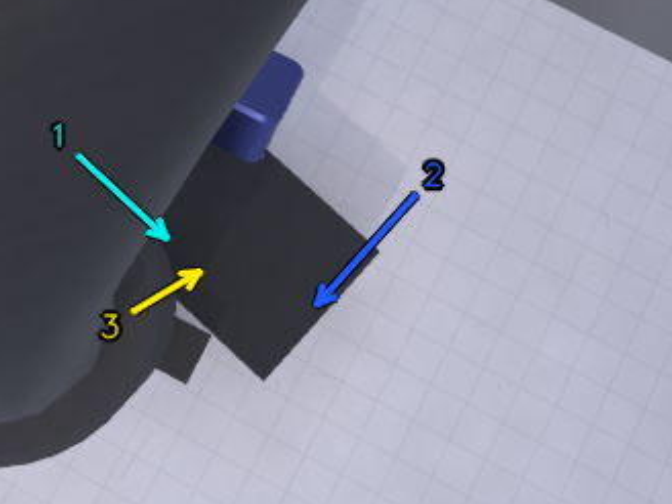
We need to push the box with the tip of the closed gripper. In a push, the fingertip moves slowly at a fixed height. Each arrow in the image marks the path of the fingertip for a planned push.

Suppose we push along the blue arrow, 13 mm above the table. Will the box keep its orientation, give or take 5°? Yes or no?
No
